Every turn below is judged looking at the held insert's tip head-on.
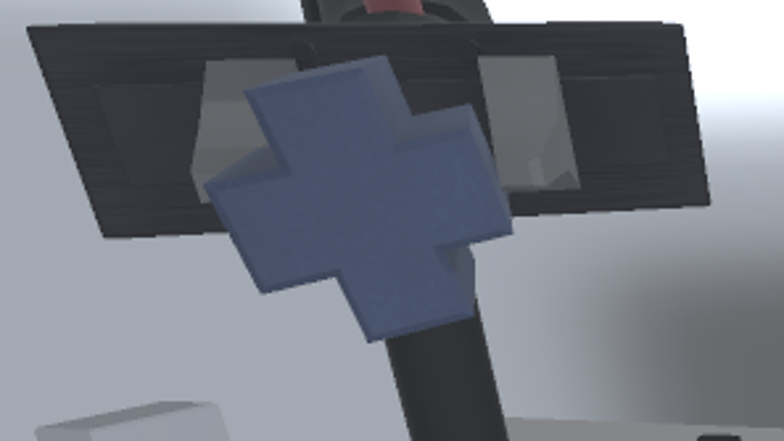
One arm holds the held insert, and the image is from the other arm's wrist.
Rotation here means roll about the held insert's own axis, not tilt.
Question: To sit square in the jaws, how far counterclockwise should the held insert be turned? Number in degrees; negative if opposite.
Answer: -10.1
